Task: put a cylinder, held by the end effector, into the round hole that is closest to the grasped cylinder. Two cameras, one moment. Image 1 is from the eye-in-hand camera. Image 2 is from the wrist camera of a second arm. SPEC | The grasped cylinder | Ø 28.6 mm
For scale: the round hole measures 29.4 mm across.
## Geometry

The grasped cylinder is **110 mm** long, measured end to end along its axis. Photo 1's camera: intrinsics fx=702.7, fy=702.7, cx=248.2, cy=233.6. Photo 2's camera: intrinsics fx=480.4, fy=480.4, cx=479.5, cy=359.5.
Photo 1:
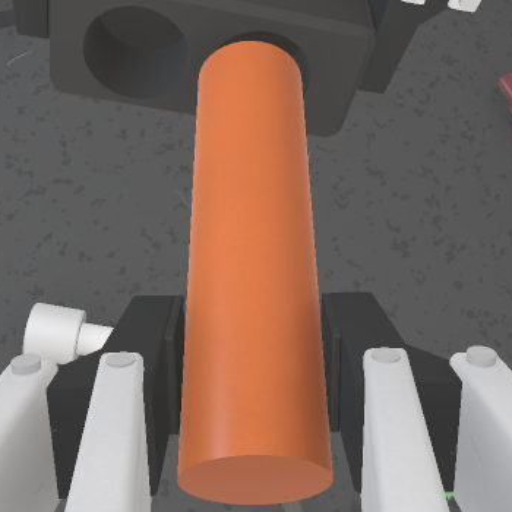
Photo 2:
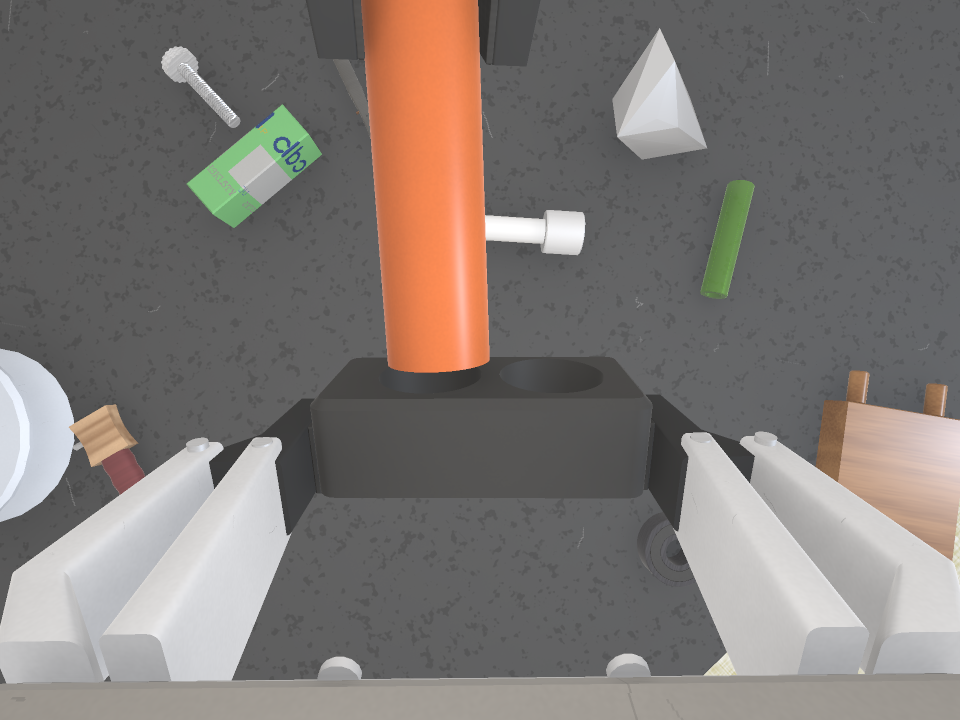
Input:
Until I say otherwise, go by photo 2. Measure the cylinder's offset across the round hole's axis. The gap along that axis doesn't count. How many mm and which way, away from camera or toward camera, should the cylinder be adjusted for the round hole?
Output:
0.8 mm away from the camera.

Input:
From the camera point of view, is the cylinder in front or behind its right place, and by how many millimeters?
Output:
In front, 0.8 mm

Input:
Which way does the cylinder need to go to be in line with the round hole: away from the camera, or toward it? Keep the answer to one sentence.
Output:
It needs to go away from the camera.

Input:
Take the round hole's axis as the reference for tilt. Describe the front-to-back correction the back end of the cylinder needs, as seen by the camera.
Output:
Leaning toward the camera

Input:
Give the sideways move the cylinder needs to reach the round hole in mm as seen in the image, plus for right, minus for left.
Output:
-2.5 mm
